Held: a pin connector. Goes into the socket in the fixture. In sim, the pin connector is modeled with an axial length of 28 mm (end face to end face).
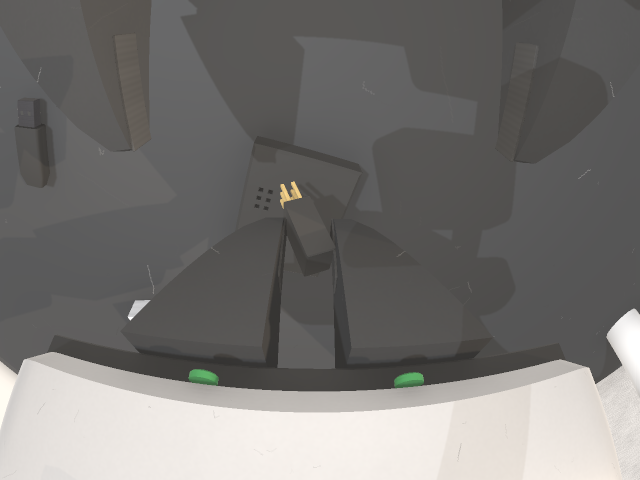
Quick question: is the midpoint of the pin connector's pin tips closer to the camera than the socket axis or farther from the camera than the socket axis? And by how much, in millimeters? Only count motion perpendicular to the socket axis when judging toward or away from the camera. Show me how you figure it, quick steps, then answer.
Tip at [287, 191], socket at [263, 199]
Gap along the axis ≈ 8.3 mm
Pushed straight in, it lands at [288, 180]
Its miss has a component of 22.4 px closer to the camera
Scale that way ≈ 2.53 px/mm
Offset = 22.4 / 2.53 = 8.9 mm
=> closer, 8.9 mm
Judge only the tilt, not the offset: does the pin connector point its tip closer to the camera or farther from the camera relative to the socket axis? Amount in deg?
closer, 17°
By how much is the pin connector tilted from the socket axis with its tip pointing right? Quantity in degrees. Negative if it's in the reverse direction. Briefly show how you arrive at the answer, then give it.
Tip at [287, 191]
20 mm back along its center line: [309, 241]
If it were straight, that would be at [283, 226]
The difference has a component of 29.2 px right
At about 3.64 px/mm, that's 29.2 / 3.64 = 8.0 mm
Its rear end leans asin(8.0 / 20) = 24° that way, so its tip points left
=> -24
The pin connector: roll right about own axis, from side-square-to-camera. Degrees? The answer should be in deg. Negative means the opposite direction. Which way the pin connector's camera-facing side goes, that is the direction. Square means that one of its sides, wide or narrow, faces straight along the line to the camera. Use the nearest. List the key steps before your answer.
Across its tip, its midline runs from [280, 193] to [293, 190]
Square to the camera, that would run from [280, 194] to [293, 188]
So it's rolled about 18° right
=> 18
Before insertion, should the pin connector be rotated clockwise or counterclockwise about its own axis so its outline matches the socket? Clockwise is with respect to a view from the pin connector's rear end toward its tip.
clockwise
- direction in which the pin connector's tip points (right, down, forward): [-0.38, -0.79, 0.48]
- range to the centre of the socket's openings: 10.8 cm
